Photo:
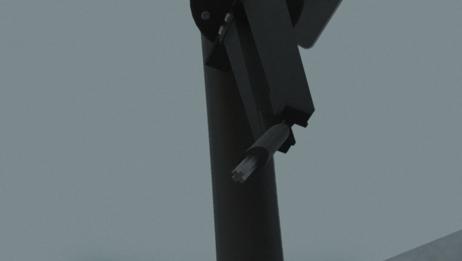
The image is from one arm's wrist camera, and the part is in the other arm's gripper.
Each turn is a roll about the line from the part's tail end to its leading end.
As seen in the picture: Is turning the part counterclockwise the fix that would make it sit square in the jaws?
Yes
